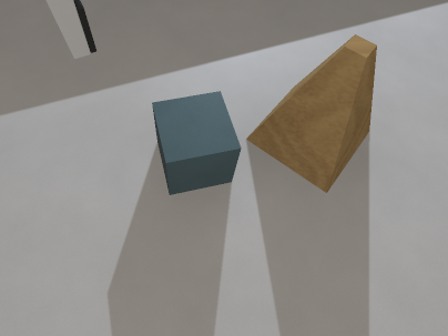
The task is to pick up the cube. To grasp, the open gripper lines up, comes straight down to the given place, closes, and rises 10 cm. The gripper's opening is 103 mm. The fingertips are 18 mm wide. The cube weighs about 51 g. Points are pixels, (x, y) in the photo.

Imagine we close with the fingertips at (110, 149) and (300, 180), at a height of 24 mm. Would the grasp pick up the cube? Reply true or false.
true
